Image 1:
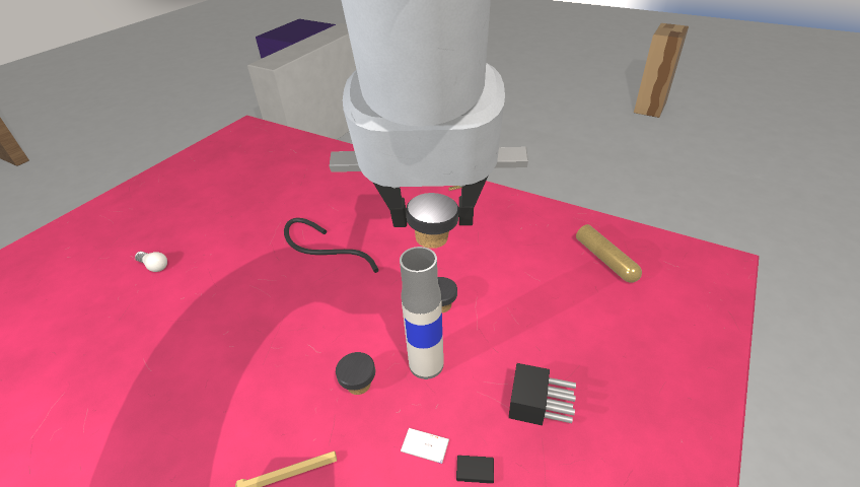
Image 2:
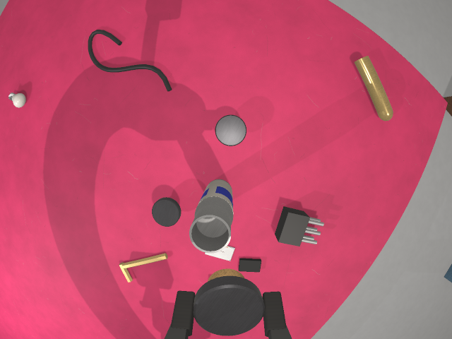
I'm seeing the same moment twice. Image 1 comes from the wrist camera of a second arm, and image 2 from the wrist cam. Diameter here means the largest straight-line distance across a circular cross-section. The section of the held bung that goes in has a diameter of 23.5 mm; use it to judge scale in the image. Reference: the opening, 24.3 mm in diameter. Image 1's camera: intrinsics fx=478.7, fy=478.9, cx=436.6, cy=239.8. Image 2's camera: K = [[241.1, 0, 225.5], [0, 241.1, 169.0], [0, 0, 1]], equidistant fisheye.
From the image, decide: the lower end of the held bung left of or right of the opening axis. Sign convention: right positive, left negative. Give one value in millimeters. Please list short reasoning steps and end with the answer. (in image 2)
Leading end at (226, 284), opening at (210, 234)
Gap along the axis ≈ 33.8 mm
Pushed straight in, it lands at (227, 256)
Its miss has a component of 19.6 px right
Scale that way ≈ 1.52 px/mm
Offset = 19.6 / 1.52 = 12.9 mm
Final answer: 12.9

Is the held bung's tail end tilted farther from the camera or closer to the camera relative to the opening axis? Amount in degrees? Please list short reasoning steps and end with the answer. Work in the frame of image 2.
Leading end at (226, 284)
20 mm back along its center line: (228, 307)
If it were straight, that would be at (225, 307)
The difference has a component of 0.0 px closer to the camera
At about 1.56 px/mm, that's 0.0 / 1.56 = 0.0 mm
Its tail end leans asin(0.0 / 20) = 0° that way
Final answer: 0 degrees

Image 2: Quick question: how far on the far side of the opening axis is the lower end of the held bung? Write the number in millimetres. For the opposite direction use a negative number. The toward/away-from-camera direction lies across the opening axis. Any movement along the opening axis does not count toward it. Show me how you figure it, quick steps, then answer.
Image 2: leading end at (226, 284), opening at (210, 234)
Image 1: leading end at (431, 237), opening at (418, 259)
Let g be the gap along the axis, d the offset away from image 2's camera, and s the offset to the right in image 2
s ≈ 12.9 mm
In image 2 it looks 25.5 mm out along the axis: 0.39 g + 0.92 d - 0.1 s = 25.5
In image 1 it looks 13.3 mm out along the axis: 0.74 g - 0.67 d - 0.13 s = 13.3
Solving: g = 33.7 mm, d = 14.8 mm
Final answer: 14.8
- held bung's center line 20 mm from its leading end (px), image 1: (432, 213)
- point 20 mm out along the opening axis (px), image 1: (416, 238)
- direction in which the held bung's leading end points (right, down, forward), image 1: [-0.03, 0.75, 0.65]
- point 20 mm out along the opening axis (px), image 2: (207, 247)
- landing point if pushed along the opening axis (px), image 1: (433, 274)

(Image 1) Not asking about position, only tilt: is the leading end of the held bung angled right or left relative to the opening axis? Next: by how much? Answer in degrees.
left, 4 degrees

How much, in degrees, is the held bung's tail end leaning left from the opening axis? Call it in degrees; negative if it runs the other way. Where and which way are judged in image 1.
-4
